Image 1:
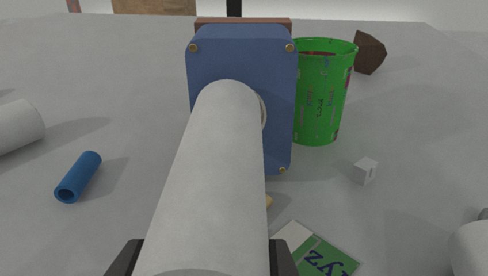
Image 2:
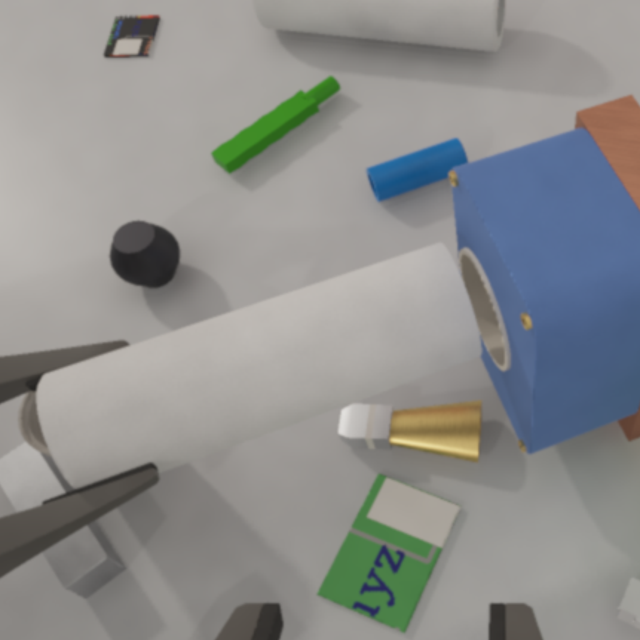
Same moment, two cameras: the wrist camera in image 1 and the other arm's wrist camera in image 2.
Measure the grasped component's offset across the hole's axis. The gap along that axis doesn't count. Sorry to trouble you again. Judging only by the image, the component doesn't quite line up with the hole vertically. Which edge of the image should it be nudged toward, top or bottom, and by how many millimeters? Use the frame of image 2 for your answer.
Bottom, 6 mm
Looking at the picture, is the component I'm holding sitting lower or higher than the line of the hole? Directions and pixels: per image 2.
higher
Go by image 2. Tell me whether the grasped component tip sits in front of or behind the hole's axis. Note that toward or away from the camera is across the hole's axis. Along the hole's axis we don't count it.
In front
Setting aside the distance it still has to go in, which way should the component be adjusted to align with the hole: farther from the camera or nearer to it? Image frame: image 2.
Farther
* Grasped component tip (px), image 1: (227, 110)
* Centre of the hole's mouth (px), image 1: (232, 116)
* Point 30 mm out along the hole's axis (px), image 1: (229, 140)
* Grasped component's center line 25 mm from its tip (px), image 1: (225, 130)
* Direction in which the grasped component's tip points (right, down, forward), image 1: [0.00, -0.50, 0.86]
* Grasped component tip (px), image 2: (459, 299)
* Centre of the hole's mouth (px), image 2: (482, 310)
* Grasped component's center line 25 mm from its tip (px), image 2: (387, 325)
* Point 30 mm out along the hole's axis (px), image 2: (398, 340)
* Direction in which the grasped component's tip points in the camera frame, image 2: [0.92, -0.33, 0.18]
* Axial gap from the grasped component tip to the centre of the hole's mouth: 7 mm
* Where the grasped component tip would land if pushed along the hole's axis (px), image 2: (479, 292)
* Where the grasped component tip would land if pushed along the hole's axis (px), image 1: (228, 105)
